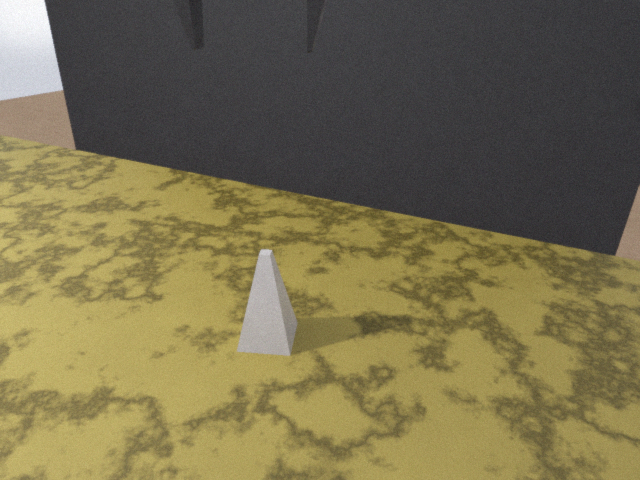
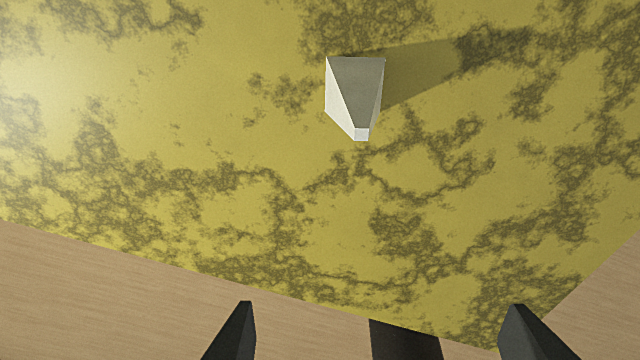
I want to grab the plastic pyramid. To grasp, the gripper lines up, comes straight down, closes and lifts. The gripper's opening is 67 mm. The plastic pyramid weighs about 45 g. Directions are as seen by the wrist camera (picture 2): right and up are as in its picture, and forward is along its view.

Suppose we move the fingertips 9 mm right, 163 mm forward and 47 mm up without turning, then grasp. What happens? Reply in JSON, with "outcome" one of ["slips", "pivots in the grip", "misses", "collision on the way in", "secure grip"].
{"outcome": "misses"}

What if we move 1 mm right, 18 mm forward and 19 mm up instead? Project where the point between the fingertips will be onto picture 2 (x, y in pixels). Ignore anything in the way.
(374, 238)

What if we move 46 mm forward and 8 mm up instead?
(361, 257)
